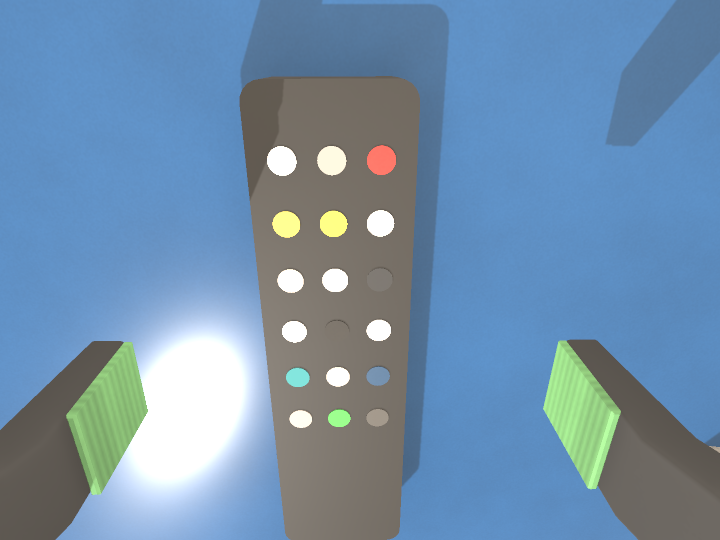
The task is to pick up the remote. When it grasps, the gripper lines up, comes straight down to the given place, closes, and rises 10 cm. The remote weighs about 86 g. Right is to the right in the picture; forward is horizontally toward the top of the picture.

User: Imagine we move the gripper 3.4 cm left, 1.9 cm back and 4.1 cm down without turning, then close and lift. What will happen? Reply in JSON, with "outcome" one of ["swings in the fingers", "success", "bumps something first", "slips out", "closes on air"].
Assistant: {"outcome": "bumps something first"}

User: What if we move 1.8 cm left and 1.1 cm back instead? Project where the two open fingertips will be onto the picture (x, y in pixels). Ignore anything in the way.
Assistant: [68, 420] and [461, 417]
